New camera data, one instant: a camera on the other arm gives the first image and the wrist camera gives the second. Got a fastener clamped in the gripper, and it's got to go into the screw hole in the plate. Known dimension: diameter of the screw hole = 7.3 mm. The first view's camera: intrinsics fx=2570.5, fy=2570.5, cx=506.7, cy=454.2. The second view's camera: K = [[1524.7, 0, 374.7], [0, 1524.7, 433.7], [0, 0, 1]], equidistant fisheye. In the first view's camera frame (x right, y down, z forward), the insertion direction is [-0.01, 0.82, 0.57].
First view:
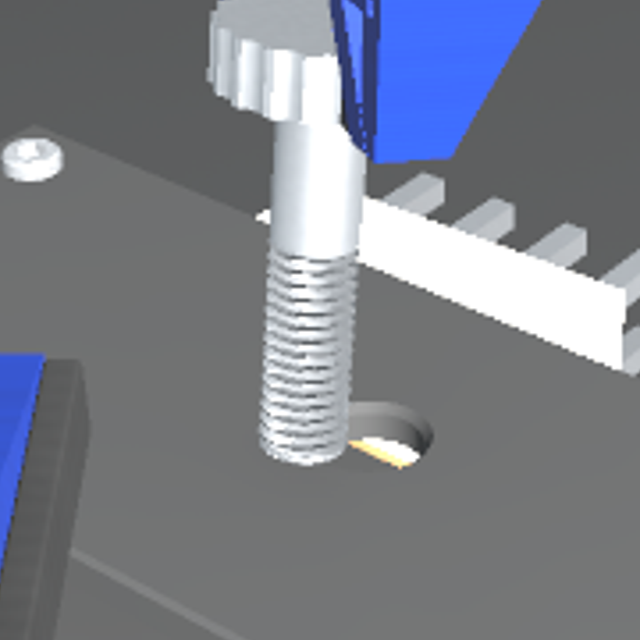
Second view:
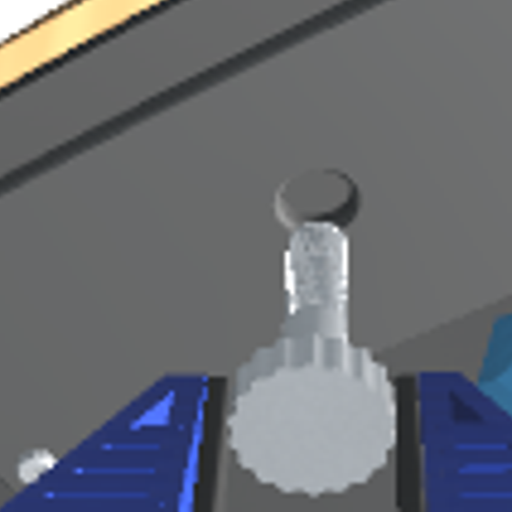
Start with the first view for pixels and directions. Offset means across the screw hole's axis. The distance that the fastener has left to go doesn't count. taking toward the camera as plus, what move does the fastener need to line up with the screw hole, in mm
-1.7 mm
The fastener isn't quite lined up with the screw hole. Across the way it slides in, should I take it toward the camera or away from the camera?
away
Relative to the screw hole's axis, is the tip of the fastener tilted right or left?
left
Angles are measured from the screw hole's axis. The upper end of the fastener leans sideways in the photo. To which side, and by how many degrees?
Right, 5°
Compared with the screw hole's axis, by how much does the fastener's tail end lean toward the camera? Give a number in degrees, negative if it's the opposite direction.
-7
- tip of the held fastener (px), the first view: (302, 445)
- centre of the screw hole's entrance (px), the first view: (370, 435)
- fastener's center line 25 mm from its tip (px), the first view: (324, 89)
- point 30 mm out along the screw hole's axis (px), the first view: (360, 28)
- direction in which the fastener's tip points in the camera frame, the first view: [-0.09, 0.88, 0.46]
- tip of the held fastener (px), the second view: (318, 244)
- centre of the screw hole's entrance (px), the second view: (317, 203)
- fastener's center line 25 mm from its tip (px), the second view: (312, 399)
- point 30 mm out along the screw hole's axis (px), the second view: (340, 424)
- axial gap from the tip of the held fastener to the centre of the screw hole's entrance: 0.6 mm
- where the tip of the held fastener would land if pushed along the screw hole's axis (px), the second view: (317, 240)
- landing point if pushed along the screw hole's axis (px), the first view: (302, 452)
